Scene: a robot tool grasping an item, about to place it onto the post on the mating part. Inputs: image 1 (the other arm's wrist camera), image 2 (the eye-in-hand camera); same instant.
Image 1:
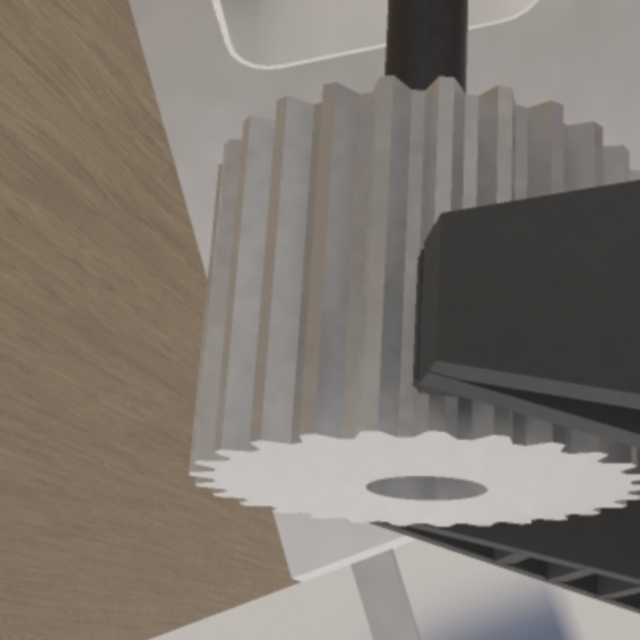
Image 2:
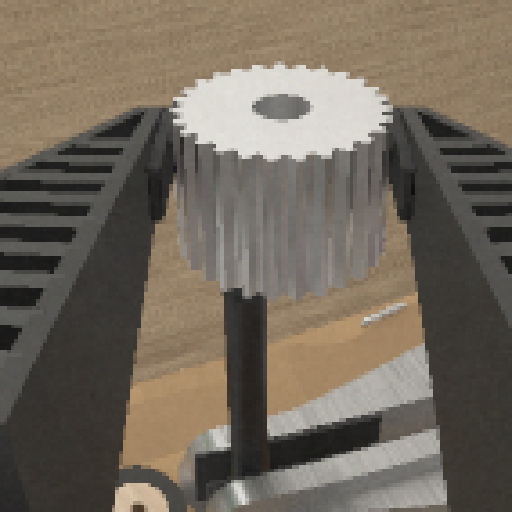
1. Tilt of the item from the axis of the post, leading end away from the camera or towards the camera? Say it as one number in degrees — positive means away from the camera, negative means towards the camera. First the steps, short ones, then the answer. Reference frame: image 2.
If it were straight, the item would be seen about 56° from end-on
It's seen about 56° from end-on
Its tail end leans 56 - 56 = 0°
Final answer: 0
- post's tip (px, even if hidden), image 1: (423, 132)
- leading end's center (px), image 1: (436, 201)
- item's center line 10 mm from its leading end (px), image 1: (431, 352)
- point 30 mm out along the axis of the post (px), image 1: (408, 568)
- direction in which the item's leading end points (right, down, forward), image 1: [0.00, -0.96, 0.26]
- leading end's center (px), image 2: (281, 237)
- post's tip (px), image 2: (244, 286)
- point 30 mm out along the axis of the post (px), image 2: (239, 75)
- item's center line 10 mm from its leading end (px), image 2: (281, 169)
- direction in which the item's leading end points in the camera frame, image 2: [0.00, 0.93, 0.37]
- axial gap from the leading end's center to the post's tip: 7.7 mm
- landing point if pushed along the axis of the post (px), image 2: (281, 285)
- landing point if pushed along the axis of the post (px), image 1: (439, 93)
